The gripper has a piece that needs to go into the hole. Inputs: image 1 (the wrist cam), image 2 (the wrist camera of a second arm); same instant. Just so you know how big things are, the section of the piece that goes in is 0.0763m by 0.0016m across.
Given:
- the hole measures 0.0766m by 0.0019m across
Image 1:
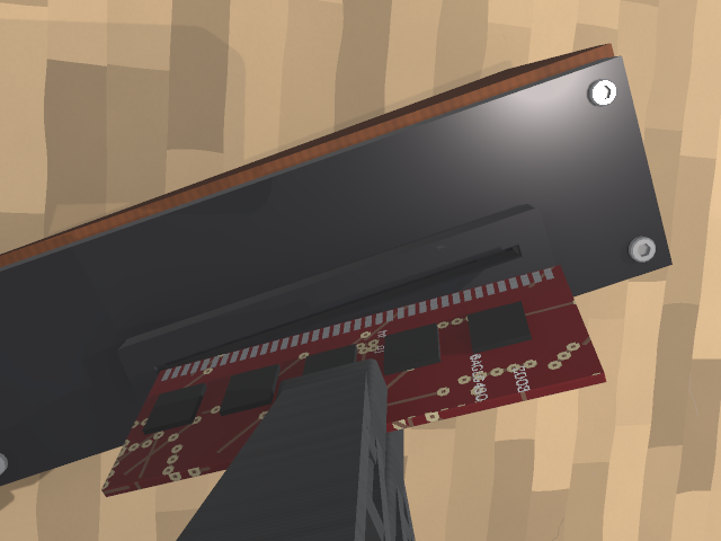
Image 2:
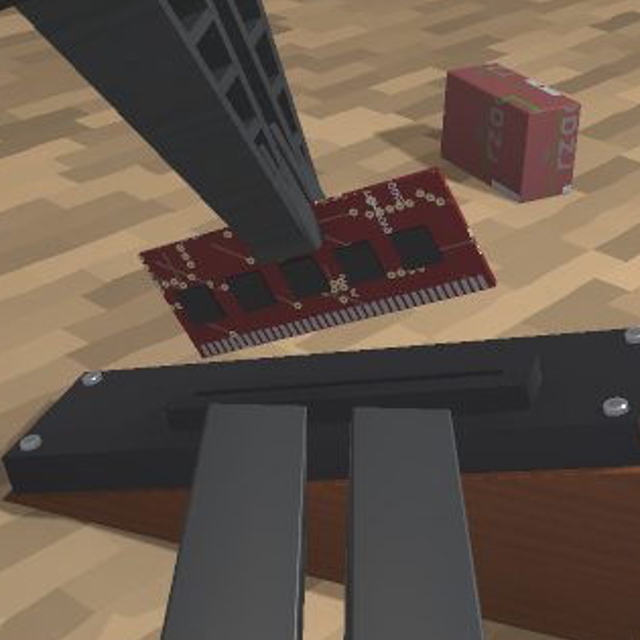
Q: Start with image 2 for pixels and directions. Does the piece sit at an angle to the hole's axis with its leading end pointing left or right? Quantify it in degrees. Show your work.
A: Leading end at (343, 322)
10 mm back along its center line: (323, 288)
If it were straight, that would be at (332, 283)
The difference has a component of 10.1 px left
At about 4.45 px/mm, that's 10.1 / 4.45 = 2.3 mm
Its back end leans asin(2.3 / 10) = 13° that way, so its leading end points right
Answer: right, 13°
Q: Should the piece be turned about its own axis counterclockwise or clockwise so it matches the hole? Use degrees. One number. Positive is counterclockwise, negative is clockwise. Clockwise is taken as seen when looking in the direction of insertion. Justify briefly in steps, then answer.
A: Across its leading end, its midline runs from (209, 355) to (490, 286)
Matched to the hole, that would run from (209, 355) to (490, 286)
So it's rolled about 0°
Answer: 0
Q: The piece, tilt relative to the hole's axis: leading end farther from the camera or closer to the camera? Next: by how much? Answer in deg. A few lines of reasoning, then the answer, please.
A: Leading end at (343, 322)
10 mm back along its center line: (323, 288)
If it were straight, that would be at (332, 283)
The difference has a component of 2.0 px closer to the camera
At about 1.6 px/mm, that's 2.0 / 1.6 = 1.2 mm
Its back end leans asin(1.2 / 10) = 7° that way, so its leading end points farther from the camera
Answer: farther, 7°
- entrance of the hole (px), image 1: (335, 312)
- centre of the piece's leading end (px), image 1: (350, 324)
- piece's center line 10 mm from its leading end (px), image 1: (346, 355)
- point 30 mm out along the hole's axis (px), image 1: (335, 366)
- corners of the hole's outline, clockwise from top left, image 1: (162, 365), (510, 248), (513, 257), (165, 374)
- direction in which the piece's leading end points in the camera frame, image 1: [0.06, -0.47, 0.88]
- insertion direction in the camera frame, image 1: [-0.02, -0.24, 0.97]
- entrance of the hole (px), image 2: (343, 382)
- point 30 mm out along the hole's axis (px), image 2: (312, 264)
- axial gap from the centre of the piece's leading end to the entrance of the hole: 14.4 mm
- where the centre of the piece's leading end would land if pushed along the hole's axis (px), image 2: (358, 379)
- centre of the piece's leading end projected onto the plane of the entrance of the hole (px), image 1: (348, 302)
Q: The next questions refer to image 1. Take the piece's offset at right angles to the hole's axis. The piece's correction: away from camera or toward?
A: Away from the camera.
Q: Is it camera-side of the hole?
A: Yes.
